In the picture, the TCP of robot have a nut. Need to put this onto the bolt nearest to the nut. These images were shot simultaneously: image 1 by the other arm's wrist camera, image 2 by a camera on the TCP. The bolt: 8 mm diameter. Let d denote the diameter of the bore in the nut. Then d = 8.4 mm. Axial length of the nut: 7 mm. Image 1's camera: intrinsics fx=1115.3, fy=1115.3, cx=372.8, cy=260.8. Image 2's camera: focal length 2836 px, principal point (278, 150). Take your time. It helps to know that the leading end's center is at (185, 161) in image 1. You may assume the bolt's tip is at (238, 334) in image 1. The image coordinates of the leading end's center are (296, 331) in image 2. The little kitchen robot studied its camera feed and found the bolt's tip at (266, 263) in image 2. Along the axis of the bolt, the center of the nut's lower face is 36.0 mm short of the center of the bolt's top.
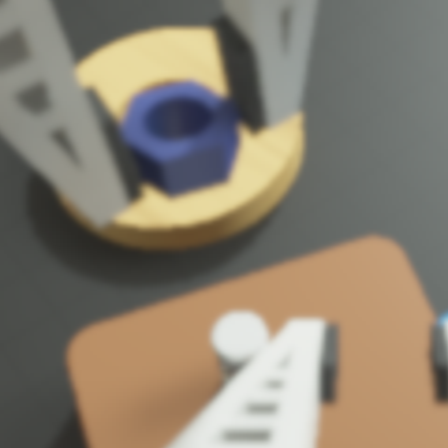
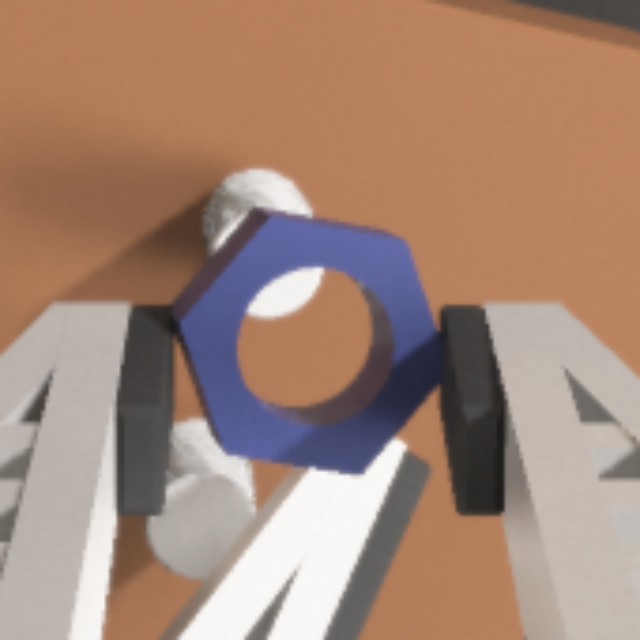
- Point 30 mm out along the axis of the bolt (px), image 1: (211, 214)
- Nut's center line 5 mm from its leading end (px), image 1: (179, 129)
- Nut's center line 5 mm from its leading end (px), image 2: (310, 342)
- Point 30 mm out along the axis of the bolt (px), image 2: (291, 381)
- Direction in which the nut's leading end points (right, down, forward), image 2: [-0.14, -0.06, 0.99]
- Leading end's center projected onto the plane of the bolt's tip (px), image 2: (265, 198)
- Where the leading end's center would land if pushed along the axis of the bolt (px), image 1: (222, 313)
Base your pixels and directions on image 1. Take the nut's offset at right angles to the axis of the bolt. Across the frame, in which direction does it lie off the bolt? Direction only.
left
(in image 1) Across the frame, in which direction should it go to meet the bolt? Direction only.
right
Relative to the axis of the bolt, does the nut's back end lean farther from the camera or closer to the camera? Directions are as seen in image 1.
Farther
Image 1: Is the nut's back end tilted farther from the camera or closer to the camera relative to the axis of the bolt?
Farther
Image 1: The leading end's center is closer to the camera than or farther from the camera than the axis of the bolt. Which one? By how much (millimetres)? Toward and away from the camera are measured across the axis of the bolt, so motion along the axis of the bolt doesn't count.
4.3 mm farther
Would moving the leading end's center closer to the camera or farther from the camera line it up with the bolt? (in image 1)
Closer
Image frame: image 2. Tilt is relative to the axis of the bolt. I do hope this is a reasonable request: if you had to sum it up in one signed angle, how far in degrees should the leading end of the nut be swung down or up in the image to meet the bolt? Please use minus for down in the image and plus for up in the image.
+7°
